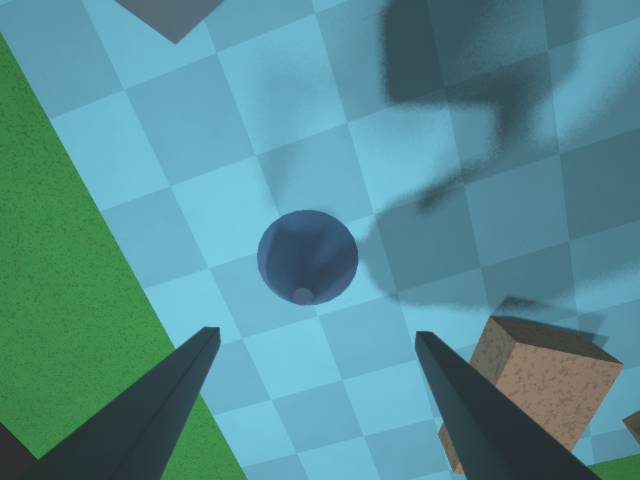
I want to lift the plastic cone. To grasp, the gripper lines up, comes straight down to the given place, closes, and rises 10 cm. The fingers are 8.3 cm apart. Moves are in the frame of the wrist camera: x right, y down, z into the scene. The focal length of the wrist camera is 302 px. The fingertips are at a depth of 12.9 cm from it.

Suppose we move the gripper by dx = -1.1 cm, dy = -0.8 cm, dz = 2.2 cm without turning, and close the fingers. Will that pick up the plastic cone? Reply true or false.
false
